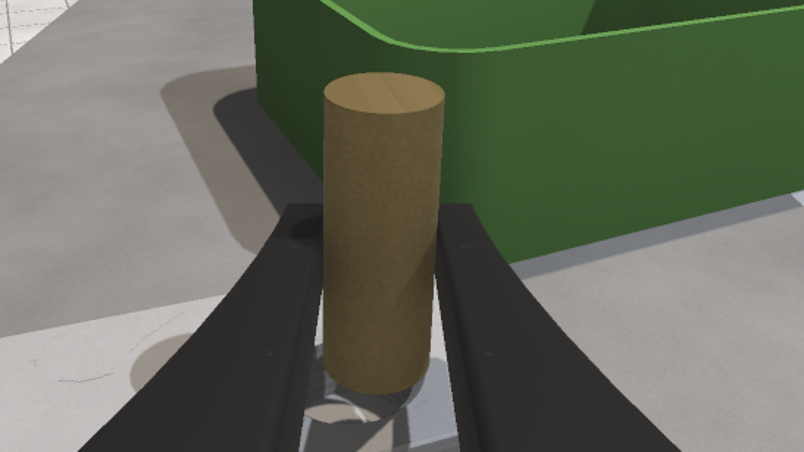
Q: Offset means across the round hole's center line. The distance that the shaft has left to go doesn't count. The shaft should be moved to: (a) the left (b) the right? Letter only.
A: a

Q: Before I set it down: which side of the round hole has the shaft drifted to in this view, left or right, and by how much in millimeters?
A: Right, 4.1 millimeters

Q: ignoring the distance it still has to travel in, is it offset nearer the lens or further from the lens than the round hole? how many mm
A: nearer the lens, 0.6 mm

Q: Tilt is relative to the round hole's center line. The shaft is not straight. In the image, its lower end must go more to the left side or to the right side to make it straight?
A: right

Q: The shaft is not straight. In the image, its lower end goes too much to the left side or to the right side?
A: left

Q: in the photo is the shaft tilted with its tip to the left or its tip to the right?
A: left
